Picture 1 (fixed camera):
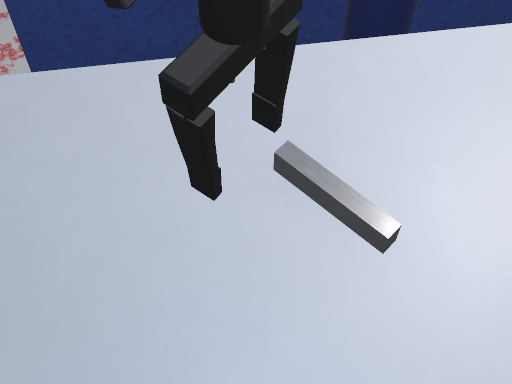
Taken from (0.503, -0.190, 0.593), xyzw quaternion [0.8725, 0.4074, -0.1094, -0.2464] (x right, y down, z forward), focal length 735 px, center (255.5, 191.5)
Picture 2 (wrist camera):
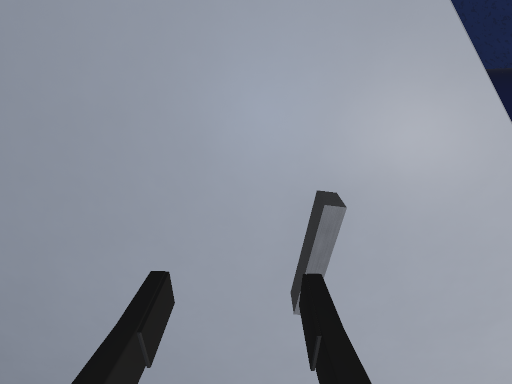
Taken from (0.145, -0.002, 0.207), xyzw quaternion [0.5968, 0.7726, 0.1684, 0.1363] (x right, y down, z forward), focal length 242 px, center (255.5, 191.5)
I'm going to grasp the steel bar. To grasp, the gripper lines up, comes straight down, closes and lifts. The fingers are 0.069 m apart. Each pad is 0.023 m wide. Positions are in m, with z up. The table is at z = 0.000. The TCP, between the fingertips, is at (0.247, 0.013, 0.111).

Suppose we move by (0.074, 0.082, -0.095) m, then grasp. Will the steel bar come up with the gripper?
Yes

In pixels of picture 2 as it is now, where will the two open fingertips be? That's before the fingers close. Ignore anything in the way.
(272, 281) and (338, 283)

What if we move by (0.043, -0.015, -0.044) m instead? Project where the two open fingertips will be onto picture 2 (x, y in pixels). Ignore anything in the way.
(165, 278) and (255, 280)

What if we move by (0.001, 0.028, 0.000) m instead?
(222, 298) and (347, 300)

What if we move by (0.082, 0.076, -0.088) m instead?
(264, 291) and (330, 292)

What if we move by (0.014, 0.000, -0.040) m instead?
(188, 257) and (285, 259)
